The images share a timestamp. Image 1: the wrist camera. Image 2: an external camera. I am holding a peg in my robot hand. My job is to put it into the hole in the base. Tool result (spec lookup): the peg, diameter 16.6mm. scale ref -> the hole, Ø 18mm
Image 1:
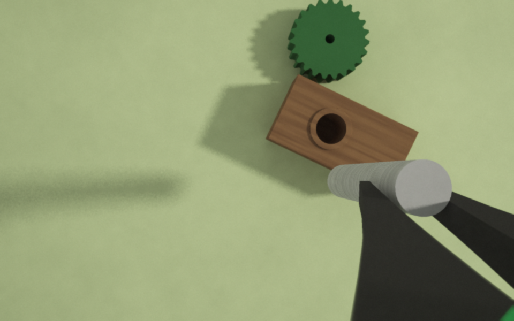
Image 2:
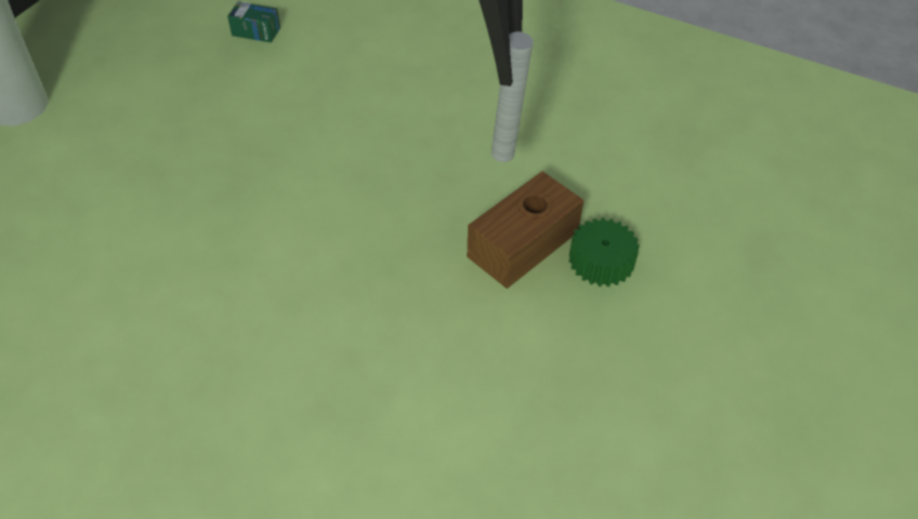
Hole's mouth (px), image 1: [331, 128]
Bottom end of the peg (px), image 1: [343, 181]
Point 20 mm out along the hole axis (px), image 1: [337, 127]
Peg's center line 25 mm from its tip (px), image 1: [356, 182]
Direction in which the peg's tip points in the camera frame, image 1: [-0.05, 0.02, 1.00]
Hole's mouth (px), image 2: [535, 204]
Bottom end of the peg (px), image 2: [502, 153]
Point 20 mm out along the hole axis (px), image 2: [537, 185]
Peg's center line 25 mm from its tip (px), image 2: [506, 127]
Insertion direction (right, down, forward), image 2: [-0.02, 0.63, 0.78]
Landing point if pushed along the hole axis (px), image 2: [499, 193]
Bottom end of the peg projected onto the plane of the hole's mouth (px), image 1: [329, 175]

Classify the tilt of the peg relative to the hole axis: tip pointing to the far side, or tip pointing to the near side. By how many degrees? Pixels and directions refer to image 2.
2 degrees to the far side

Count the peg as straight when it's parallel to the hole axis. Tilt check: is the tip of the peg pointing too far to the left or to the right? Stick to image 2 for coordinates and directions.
left

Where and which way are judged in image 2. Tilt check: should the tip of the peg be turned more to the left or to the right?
right

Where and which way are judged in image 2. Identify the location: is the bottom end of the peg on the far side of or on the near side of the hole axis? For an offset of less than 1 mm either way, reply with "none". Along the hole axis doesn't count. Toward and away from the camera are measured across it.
Far side

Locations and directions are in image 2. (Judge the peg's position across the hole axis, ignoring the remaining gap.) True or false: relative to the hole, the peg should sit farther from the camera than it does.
False

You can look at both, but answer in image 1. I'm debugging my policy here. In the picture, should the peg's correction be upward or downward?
Upward

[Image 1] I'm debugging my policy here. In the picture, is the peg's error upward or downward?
Downward

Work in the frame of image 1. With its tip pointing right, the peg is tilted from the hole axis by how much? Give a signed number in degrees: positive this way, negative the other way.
-1

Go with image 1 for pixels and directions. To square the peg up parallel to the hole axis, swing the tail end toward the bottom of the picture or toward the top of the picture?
Down

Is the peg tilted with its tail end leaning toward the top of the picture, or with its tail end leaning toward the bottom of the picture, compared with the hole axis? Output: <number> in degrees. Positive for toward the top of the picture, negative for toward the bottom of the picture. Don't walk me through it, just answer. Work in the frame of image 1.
4
